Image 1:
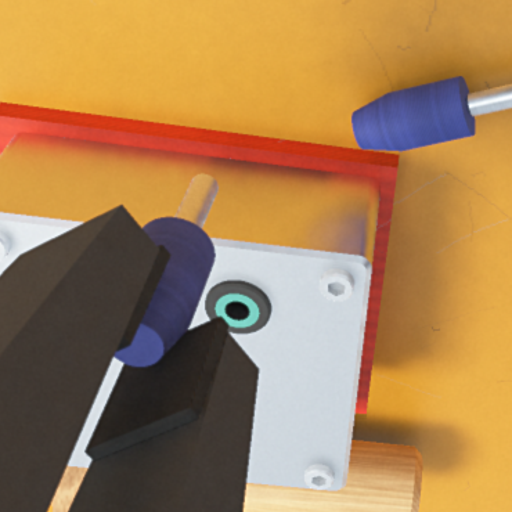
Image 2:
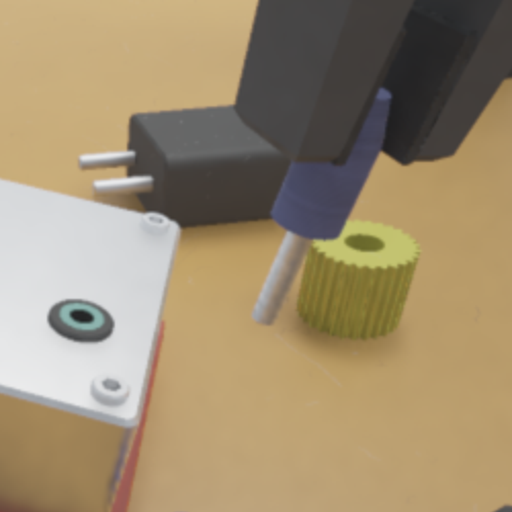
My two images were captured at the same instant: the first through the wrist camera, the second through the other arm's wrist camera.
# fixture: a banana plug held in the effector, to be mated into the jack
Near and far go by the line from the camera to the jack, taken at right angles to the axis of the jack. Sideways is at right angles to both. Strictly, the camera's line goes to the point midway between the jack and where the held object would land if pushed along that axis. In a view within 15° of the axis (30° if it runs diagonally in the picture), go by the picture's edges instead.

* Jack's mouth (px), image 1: (237,310)
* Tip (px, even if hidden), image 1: (205,183)
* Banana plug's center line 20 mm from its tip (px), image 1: (172,258)
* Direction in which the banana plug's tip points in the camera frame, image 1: [0.00, -0.60, 0.80]
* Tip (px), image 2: (262,321)
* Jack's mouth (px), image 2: (81,316)
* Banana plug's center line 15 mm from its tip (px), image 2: (298,240)
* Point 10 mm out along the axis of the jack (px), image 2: (93,265)
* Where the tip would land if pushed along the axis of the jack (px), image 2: (251,347)
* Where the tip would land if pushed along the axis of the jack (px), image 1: (212,165)
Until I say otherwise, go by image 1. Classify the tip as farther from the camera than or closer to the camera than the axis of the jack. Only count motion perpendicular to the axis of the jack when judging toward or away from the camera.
Closer
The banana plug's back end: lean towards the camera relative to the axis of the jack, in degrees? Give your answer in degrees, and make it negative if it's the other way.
+2
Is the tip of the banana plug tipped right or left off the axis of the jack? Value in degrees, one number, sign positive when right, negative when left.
+1
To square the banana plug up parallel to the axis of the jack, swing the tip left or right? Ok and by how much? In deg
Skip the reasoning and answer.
1° left
